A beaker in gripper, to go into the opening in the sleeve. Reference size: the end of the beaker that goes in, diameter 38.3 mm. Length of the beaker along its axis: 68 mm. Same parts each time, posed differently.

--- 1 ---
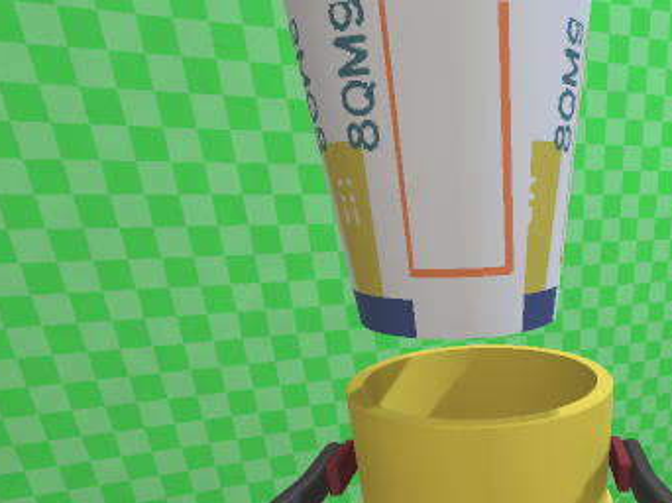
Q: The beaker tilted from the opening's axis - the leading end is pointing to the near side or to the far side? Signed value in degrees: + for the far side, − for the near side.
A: 0.0

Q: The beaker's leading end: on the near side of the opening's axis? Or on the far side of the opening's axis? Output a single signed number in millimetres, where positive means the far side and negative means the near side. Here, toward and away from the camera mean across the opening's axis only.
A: 1.8

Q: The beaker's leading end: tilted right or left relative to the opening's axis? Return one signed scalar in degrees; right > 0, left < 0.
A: 0.0

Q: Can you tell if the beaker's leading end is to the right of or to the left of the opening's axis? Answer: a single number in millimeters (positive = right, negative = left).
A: -3.7

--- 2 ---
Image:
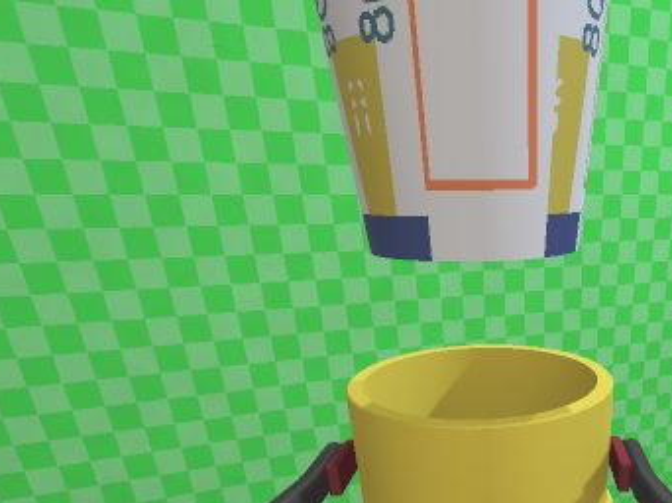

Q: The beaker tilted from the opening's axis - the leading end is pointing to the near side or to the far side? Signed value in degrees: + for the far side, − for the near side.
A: 0.0

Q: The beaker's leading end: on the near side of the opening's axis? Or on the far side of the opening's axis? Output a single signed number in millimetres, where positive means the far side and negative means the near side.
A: 0.0

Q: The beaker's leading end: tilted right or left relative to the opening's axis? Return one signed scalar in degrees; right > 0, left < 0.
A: 0.0

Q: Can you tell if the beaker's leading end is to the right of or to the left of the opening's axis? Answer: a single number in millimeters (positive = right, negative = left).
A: 0.0
